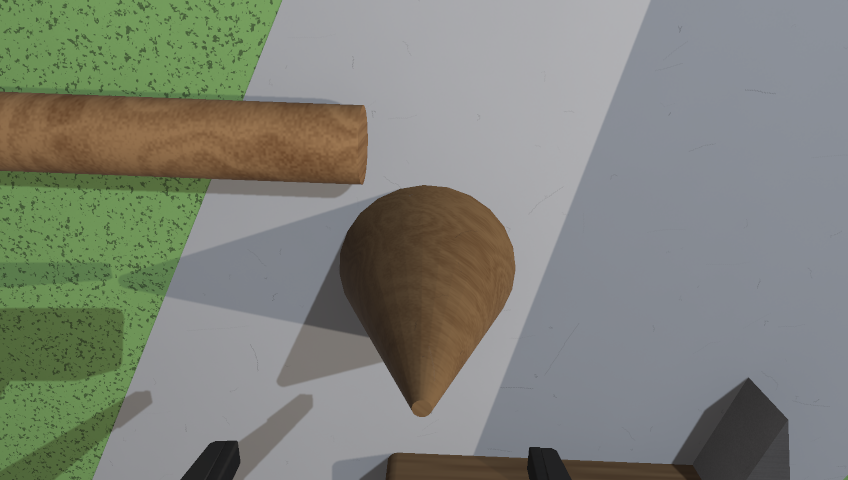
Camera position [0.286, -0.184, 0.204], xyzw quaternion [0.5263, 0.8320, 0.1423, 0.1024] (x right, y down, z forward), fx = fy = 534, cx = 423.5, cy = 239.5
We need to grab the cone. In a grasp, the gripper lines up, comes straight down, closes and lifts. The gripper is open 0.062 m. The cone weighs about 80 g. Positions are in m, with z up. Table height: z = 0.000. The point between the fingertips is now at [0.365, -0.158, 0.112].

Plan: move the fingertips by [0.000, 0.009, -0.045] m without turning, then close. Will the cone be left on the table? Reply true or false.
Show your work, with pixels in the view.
Open fingertips: [320, 353] and [529, 357]
Their height above the table: 0.067 m
Way in: clear.
The fingers overlap it by 0.022 m from their tips.
Width at the pads: 0.021 m
Once gripped, the pads press on it about 20° from head-on.
Weight: about 80 g
Center of mass: [426, 296], 0.002 m horizontally from the middle of where it's gripped
The pads can hold that.
Answer: false

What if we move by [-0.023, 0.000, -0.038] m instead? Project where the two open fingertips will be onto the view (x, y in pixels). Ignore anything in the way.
[314, 289] and [545, 293]

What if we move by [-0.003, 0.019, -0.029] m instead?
[346, 390] and [577, 394]
